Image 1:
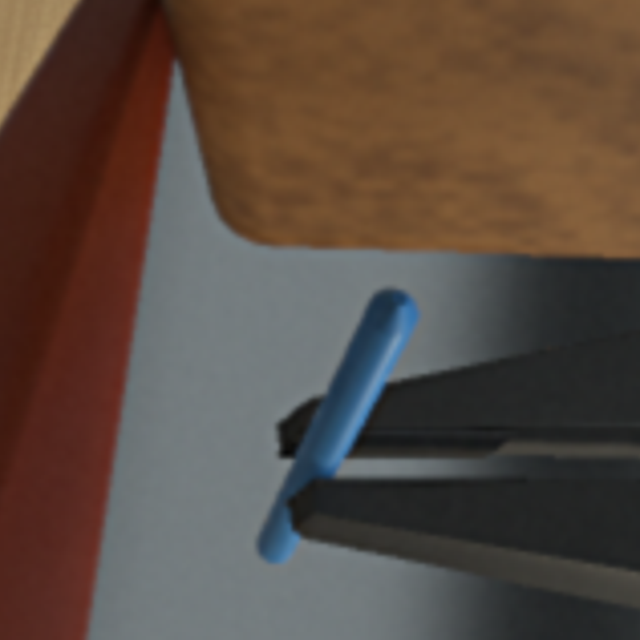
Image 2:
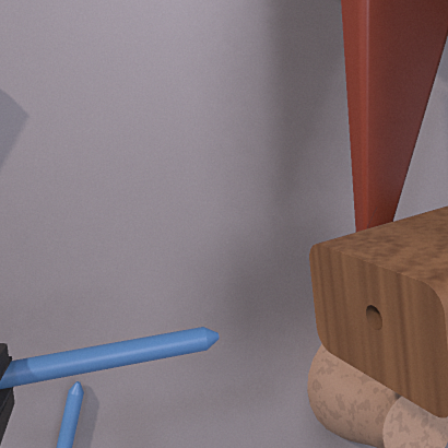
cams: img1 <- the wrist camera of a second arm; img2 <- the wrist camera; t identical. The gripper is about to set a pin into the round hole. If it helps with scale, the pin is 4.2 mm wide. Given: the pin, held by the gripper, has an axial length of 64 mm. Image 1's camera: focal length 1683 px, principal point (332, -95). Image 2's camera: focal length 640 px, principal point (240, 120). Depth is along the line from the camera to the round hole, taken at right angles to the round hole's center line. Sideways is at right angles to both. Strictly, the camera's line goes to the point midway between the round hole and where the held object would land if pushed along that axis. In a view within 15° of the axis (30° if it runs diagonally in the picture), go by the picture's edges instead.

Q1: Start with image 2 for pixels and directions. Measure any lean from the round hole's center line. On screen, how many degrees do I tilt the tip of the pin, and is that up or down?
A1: 8°, up
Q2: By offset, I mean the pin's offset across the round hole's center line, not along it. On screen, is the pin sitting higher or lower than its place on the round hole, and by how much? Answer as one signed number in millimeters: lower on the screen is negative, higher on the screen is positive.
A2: +6.2 mm
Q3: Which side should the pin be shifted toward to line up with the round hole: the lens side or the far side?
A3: the lens side
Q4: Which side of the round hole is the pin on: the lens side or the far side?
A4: the far side
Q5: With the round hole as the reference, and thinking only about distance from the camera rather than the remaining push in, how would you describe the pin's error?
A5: Further from the camera than the target
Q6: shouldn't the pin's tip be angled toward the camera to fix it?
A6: no
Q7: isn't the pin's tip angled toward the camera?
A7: yes
